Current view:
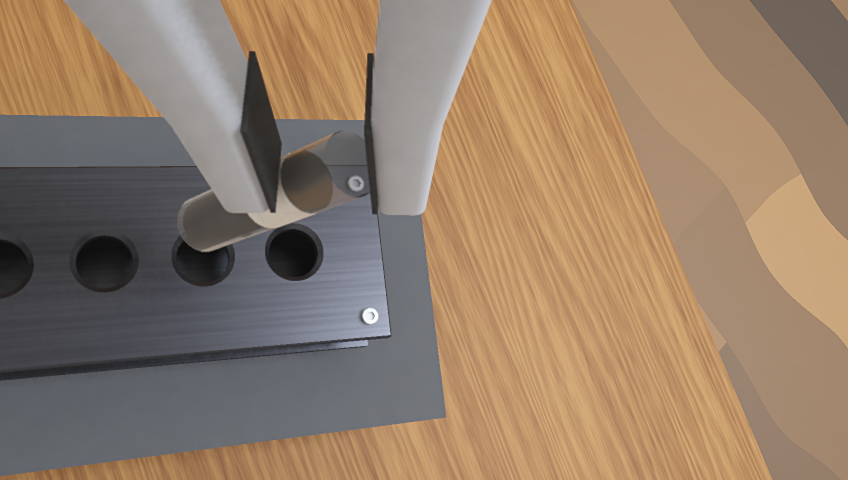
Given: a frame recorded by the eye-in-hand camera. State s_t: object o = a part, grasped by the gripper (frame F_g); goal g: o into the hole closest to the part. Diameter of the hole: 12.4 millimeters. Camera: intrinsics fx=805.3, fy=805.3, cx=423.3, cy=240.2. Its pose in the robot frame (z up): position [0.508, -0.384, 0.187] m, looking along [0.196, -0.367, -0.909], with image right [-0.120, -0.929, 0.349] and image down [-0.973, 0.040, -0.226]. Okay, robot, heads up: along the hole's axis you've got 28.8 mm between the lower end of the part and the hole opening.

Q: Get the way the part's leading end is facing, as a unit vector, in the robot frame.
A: [0.02, 0.43, -0.90]

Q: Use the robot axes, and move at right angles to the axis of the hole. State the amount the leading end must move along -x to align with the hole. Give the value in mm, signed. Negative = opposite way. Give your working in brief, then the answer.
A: Move right ≈ 3.5 mm, along [-0.13, -0.99, 0.00]
Move toward the bottom of the picture ≈ 0.0 mm, along [-0.99, 0.13, 0.00]
x: 3.5 × -0.13 + 0.0 × -0.99 = -0.5 mm
So: +0.5

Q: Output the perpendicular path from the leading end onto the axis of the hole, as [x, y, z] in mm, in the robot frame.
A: [-0.5, -3.5, 0.0]

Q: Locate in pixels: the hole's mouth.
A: (203, 256)

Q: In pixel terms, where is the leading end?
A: (200, 225)

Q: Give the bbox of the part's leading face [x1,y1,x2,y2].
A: [177, 200, 222, 249]

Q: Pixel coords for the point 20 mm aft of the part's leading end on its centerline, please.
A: (256, 202)

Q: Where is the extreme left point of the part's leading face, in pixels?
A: (177, 220)

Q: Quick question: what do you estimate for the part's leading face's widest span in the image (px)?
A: 51

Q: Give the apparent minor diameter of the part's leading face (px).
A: 43

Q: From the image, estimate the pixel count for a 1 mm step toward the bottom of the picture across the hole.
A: 4.1

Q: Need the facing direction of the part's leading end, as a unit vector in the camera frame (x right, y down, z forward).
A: [-0.71, 0.20, 0.67]

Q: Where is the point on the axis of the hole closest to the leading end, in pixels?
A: (217, 226)

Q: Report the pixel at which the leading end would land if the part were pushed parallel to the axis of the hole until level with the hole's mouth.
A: (188, 254)

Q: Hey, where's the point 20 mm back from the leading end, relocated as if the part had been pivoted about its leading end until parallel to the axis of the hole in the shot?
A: (210, 198)
